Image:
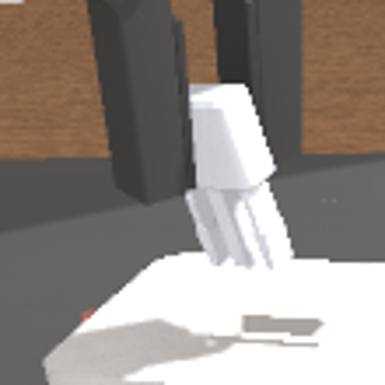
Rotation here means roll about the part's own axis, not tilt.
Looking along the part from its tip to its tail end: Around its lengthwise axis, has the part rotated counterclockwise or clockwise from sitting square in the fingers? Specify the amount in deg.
clockwise, 17 degrees

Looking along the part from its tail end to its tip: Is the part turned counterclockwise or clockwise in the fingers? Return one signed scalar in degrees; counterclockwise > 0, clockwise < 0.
+17

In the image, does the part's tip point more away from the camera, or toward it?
away

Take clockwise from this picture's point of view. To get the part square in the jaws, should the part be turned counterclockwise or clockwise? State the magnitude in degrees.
clockwise, 17 degrees

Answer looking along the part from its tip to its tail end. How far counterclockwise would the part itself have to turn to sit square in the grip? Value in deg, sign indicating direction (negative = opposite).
+17
